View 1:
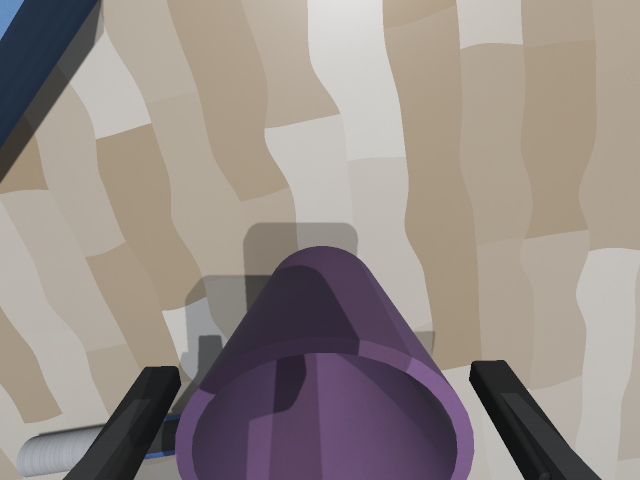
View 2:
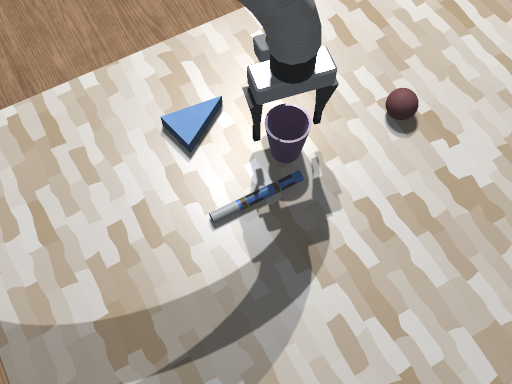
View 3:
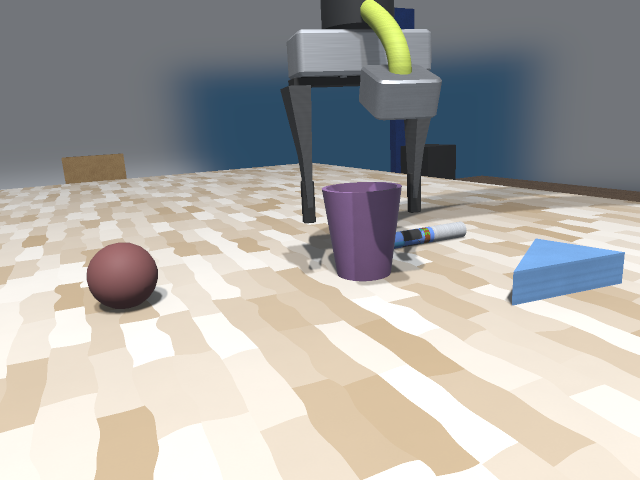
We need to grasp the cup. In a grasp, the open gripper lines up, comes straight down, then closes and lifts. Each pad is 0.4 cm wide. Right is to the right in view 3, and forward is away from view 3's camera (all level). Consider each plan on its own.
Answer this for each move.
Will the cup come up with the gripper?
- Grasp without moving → Yes.
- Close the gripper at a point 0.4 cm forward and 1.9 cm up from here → Yes.
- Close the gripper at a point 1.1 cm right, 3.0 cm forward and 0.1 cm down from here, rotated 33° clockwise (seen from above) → No.
